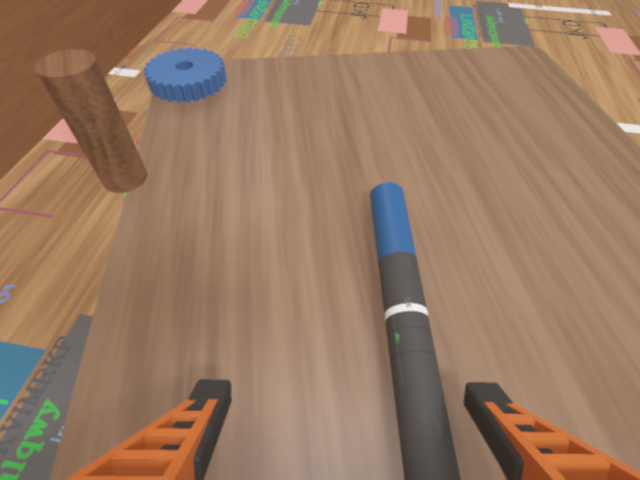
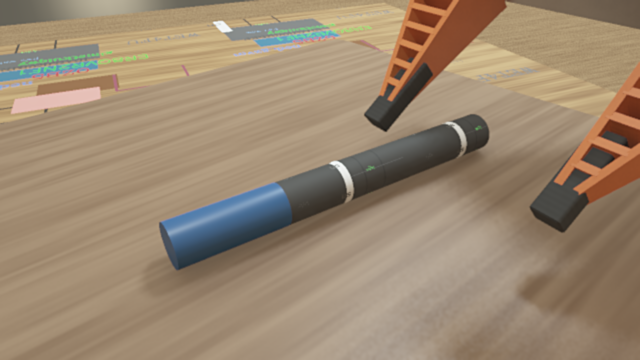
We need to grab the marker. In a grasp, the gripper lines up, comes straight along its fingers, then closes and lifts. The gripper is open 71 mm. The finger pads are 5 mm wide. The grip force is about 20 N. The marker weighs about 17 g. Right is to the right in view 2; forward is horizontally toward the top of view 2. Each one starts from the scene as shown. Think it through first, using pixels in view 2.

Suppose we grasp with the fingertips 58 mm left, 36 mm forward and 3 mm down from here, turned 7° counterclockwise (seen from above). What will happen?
Open fingertips: [243, 105] and [344, 160]
Their height above the table: 15 mm
Way in: a finger hits the marker at [366, 155].
Answer: A finger hits the marker on the way in.

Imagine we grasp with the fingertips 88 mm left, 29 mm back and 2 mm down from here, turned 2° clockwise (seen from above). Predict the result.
Open fingertips: [152, 169] and [223, 290]
Their height above the table: 16 mm
Way in: clear.
The fingers overlap it by 3 mm from their tips.
They meet a corner or a slope.
That's too steep for friction to hold.
Answer: It slips out of the fingers as they lift.

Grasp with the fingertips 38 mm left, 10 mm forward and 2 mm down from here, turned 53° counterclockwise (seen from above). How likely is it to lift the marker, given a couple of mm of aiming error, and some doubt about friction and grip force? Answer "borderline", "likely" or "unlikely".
Open fingertips: [247, 154] and [434, 159]
Their height above the table: 15 mm
Way in: clear.
The fingers overlap it by 4 mm from their tips.
They meet a corner or a slope.
That's too steep for friction to hold.
Answer: unlikely
